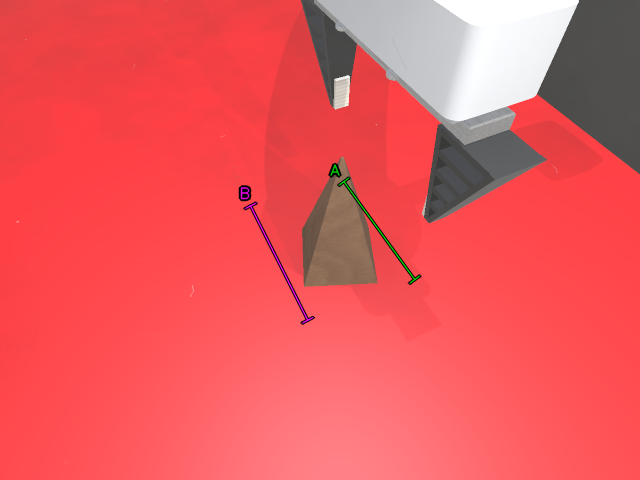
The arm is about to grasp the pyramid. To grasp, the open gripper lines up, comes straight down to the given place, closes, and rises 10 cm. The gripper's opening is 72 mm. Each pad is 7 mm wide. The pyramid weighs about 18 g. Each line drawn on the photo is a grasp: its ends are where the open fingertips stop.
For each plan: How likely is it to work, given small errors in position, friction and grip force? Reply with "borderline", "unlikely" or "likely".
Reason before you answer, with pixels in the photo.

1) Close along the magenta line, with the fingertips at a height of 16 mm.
Open fingertips: (250, 205) and (307, 320)
Way in: clear.
Between the pads: nothing. They close 11 mm to the side of it.
Answer: unlikely
